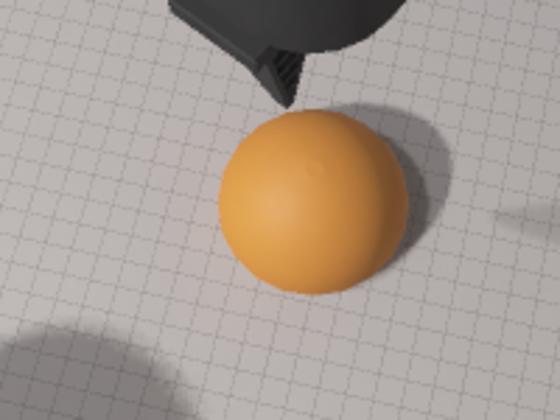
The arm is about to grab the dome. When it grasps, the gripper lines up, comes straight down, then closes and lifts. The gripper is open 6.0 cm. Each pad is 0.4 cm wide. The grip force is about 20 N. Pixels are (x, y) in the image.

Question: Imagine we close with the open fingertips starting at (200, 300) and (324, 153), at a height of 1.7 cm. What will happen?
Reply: A finger hits the dome on the way in.
